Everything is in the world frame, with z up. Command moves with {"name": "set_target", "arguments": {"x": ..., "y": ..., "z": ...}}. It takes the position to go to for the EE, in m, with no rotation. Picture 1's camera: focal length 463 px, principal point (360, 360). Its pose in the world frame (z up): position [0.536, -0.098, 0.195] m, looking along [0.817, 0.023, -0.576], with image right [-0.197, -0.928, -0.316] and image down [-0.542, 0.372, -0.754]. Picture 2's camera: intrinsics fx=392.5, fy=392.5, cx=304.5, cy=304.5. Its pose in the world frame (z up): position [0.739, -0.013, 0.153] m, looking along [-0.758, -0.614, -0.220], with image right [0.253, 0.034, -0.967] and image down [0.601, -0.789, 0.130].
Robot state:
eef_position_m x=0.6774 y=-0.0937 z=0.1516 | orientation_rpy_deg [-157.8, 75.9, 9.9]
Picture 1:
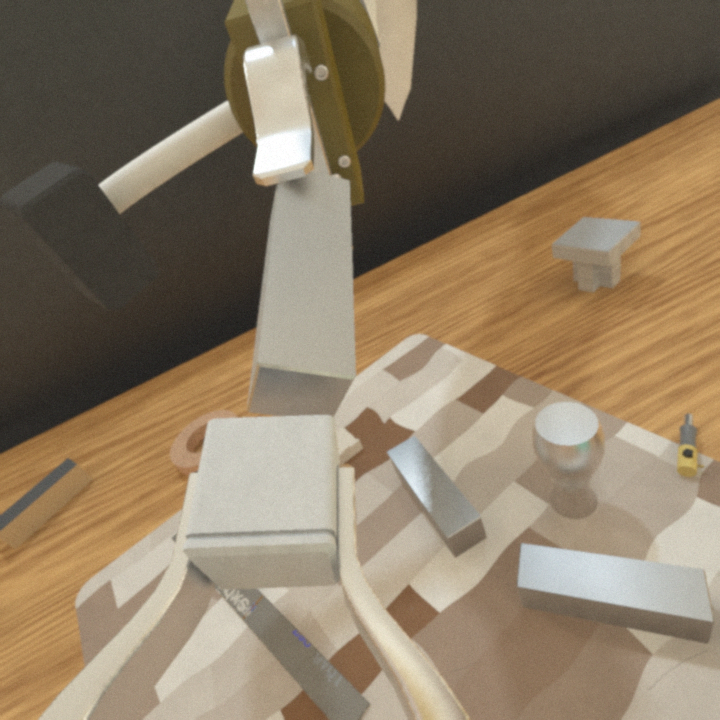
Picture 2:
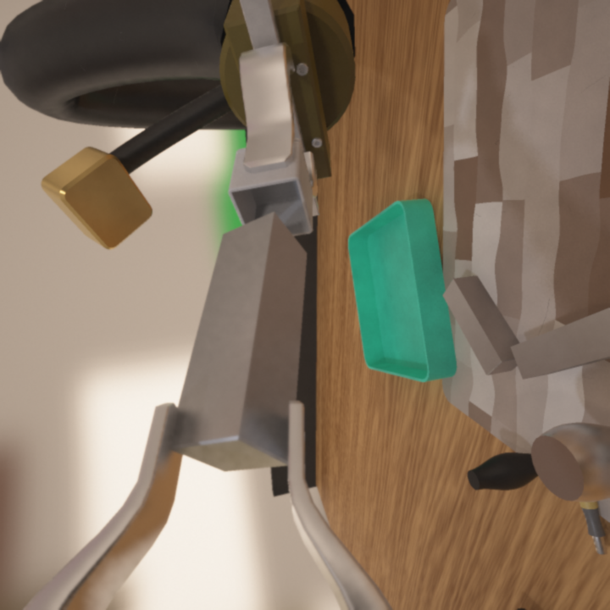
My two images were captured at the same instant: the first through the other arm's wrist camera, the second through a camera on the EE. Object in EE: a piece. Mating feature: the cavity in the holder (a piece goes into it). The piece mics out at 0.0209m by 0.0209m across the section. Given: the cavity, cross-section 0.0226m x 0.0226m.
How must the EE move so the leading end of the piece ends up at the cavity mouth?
{"name": "set_target", "arguments": {"x": 0.6687, "y": -0.0869, "z": 0.1475}}

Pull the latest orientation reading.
[-157.8, 75.9, 9.9]
